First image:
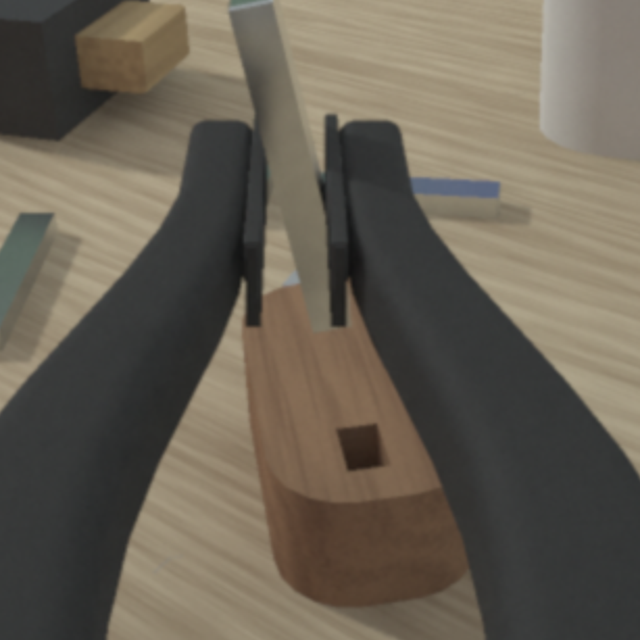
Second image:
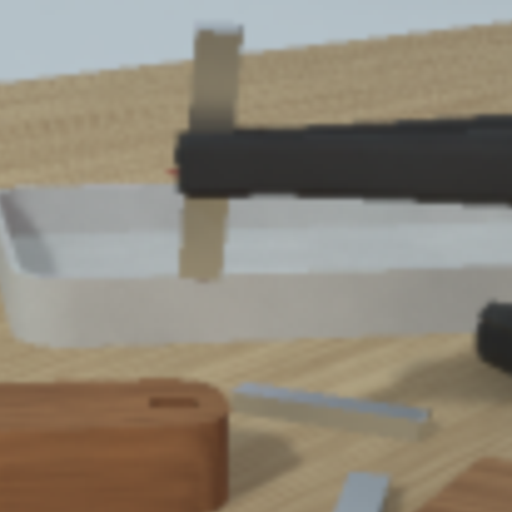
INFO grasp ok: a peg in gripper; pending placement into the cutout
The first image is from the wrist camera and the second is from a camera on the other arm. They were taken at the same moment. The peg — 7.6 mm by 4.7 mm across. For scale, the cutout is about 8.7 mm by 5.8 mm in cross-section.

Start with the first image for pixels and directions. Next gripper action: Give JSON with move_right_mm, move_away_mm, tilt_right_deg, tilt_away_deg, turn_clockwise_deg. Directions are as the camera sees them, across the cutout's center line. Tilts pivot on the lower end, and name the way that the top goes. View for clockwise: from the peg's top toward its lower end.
{"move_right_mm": 3.2, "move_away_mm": 4.5, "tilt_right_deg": 9, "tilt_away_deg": 4, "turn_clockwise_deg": -8}

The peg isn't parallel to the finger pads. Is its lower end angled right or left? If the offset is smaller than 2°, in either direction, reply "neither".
Right
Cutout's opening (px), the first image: (362, 446)
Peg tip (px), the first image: (331, 311)
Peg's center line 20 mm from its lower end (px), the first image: (296, 173)
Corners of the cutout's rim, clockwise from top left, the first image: (335, 428), (377, 423), (391, 465), (347, 471)
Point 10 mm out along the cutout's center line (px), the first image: (360, 385)
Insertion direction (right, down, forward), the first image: [0.05, 0.91, 0.41]
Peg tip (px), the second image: (199, 275)
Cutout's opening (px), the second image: (173, 403)
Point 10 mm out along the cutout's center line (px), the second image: (174, 350)
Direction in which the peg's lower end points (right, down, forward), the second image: [-0.06, 0.85, 0.53]
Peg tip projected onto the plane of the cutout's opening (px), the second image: (197, 408)
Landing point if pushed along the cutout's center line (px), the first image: (339, 470)

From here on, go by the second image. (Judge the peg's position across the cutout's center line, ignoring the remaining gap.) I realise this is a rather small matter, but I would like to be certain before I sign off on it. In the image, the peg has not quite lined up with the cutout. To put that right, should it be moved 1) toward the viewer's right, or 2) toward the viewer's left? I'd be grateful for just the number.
2

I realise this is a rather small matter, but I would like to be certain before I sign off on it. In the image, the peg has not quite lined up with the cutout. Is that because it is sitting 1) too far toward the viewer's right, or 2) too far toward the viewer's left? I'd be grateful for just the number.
1
